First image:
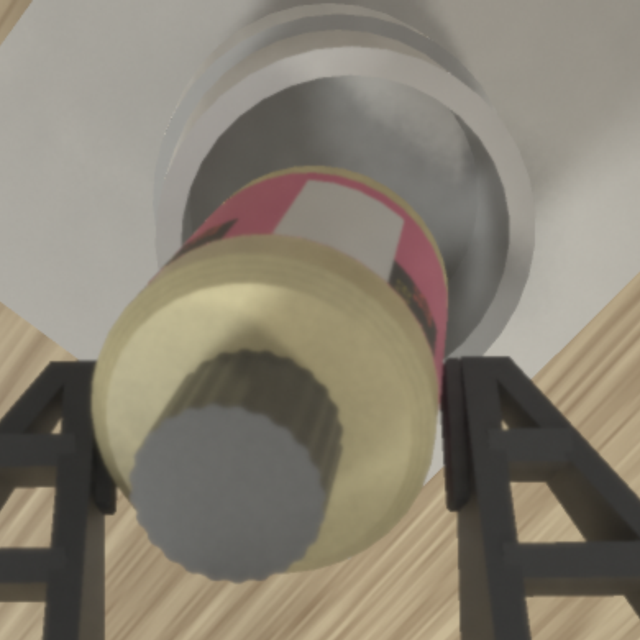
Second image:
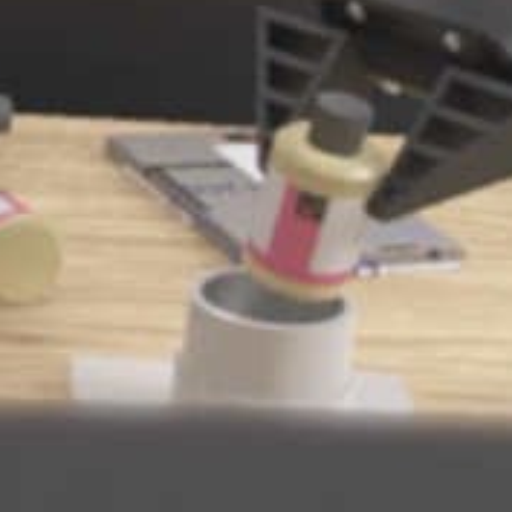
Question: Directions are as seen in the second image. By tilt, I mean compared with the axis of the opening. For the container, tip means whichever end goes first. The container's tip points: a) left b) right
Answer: a

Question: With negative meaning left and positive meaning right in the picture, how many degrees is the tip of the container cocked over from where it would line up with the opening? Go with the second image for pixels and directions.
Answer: -8.2°

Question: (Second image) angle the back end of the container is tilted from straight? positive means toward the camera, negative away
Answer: +7.2°

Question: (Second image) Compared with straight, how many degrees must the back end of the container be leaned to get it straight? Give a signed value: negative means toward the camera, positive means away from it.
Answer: +7.2°

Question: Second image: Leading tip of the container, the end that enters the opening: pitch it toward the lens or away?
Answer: Toward the lens

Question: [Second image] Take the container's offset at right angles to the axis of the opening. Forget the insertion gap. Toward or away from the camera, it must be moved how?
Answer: Toward the camera

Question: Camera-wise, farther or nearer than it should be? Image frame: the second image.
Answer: Farther

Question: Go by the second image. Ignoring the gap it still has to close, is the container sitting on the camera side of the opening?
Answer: No

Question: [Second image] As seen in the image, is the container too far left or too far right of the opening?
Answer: Too far right

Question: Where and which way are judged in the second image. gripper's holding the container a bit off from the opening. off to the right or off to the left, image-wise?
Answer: to the right
